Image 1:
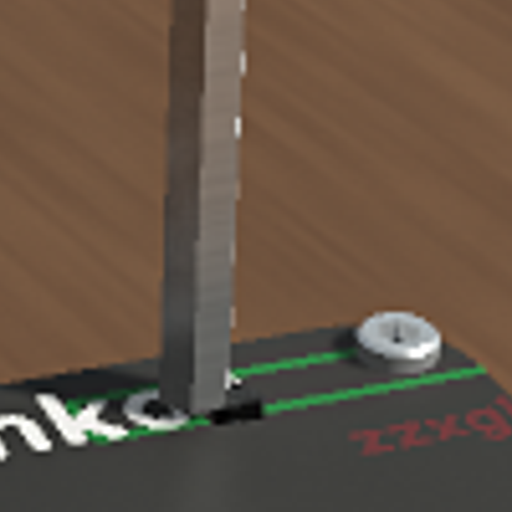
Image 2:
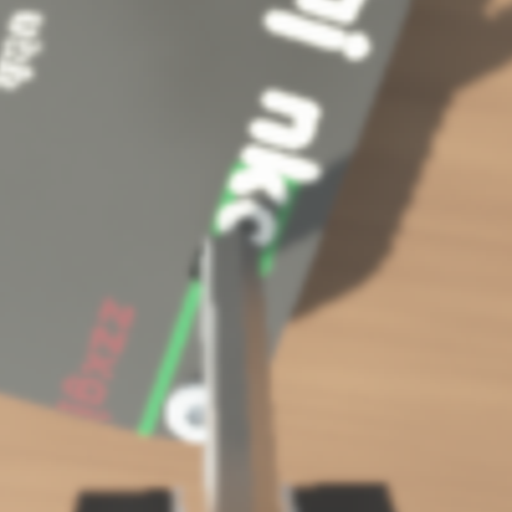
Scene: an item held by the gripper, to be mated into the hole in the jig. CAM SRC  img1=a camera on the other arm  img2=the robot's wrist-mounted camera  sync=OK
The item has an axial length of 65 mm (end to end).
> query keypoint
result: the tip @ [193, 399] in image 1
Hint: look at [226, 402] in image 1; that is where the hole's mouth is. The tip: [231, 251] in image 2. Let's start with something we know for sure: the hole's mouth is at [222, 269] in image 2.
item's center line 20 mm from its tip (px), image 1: [202, 170]
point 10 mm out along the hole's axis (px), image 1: [232, 293]
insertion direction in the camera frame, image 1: [0.01, 0.88, 0.48]
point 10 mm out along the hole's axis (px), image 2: [220, 320]
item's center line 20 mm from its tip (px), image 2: [236, 359]
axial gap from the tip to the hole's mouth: 0.9 mm
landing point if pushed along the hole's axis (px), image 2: [231, 246]
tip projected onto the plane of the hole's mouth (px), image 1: [193, 408]
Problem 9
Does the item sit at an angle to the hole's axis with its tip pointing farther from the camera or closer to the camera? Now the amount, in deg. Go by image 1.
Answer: 2° closer
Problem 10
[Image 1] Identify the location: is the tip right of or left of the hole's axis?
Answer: left
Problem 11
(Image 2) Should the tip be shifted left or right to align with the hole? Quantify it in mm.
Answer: 0.8 mm left
